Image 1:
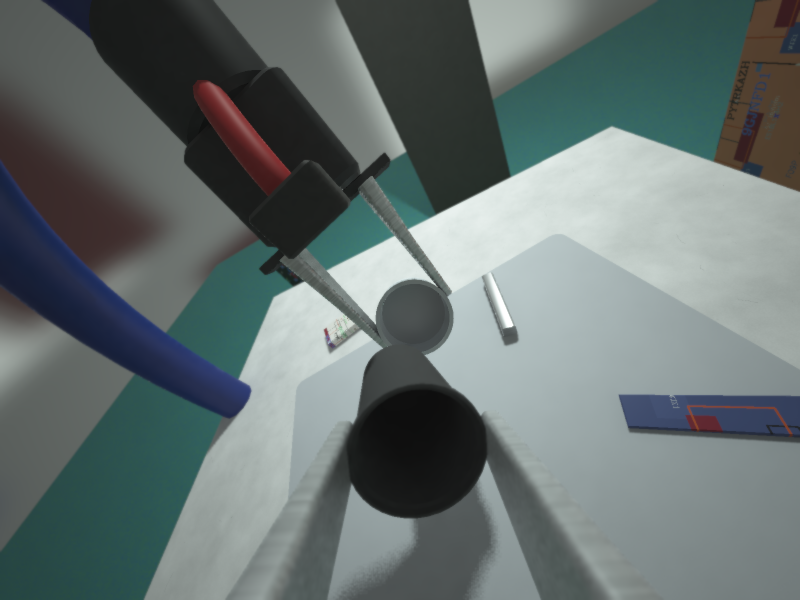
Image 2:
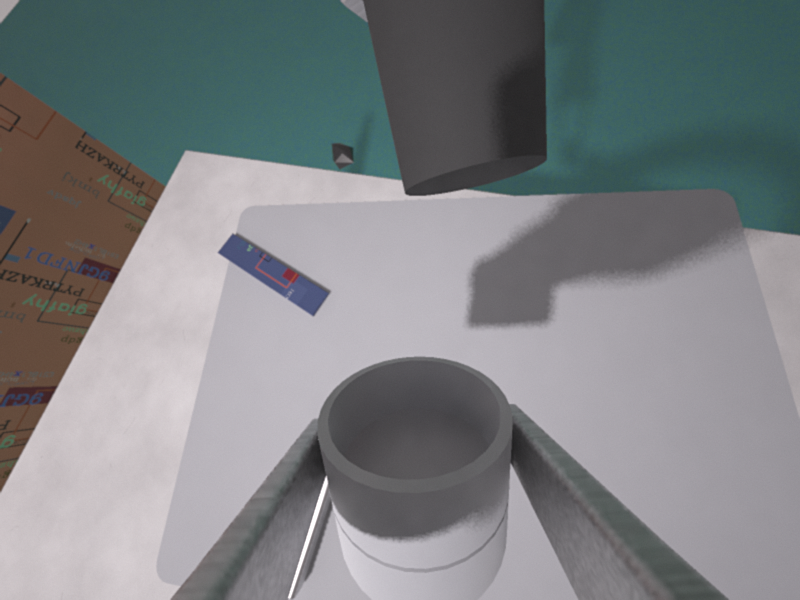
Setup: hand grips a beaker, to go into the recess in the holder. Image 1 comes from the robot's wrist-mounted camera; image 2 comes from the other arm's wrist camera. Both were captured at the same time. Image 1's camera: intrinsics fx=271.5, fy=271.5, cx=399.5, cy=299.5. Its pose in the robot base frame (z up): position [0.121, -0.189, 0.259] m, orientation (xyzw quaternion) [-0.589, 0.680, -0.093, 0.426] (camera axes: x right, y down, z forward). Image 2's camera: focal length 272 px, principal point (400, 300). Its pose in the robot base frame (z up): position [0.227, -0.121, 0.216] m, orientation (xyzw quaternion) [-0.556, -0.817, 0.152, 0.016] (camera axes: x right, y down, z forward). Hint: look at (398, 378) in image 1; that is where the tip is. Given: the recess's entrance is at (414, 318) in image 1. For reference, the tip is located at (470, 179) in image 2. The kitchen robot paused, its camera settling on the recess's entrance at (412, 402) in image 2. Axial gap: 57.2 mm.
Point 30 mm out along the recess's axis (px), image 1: (416, 329)
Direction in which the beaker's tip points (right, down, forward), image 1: [-0.11, -0.11, 0.99]
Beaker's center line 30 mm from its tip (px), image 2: (453, 34)
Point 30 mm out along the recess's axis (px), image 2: (404, 301)
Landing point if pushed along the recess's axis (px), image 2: (471, 383)
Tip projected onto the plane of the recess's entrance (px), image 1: (400, 343)
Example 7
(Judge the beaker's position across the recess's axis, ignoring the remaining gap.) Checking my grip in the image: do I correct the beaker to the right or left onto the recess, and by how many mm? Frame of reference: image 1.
Right, 9.5 mm
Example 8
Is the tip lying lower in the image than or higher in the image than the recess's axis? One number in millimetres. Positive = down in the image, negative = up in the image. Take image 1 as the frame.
17.2
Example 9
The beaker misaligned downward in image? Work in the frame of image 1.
Yes
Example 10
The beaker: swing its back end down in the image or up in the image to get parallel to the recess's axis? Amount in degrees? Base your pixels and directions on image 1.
Down, 1 degree
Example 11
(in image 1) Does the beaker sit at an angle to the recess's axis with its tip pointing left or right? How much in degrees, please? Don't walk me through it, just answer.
Left, 7 degrees
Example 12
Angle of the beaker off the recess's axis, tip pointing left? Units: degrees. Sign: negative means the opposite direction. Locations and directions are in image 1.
7
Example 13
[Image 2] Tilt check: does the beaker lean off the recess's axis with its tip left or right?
Right
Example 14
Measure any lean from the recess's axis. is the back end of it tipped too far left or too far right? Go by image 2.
left
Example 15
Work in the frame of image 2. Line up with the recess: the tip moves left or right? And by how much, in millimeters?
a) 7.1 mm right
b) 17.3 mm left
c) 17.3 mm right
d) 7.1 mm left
b
